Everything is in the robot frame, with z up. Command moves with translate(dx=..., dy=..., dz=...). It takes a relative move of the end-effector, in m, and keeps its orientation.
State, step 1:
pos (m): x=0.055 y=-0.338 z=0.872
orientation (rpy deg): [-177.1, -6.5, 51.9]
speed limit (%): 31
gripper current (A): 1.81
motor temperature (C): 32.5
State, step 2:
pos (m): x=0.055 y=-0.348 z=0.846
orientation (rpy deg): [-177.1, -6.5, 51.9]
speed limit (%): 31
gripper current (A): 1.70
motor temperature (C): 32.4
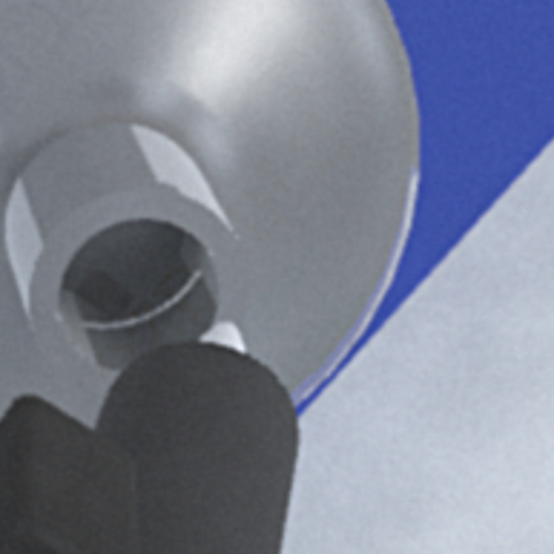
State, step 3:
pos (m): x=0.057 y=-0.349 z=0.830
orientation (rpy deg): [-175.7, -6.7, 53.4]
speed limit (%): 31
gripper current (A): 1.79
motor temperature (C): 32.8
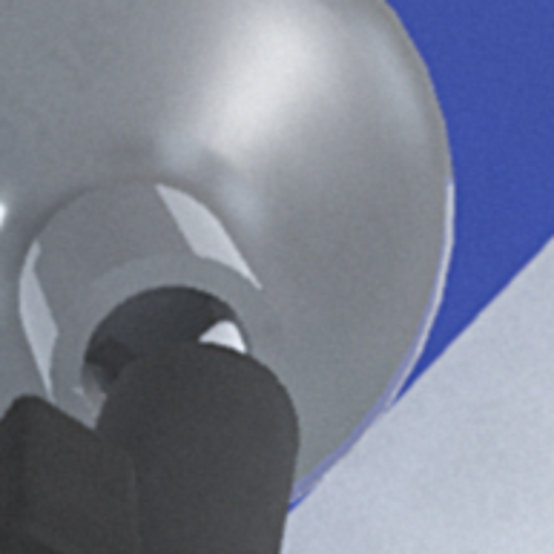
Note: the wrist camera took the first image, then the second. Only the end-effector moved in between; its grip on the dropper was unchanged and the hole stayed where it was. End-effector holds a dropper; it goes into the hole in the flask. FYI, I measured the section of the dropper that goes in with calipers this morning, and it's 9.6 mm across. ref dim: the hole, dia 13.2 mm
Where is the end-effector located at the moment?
x=0.057 y=-0.349 z=0.830
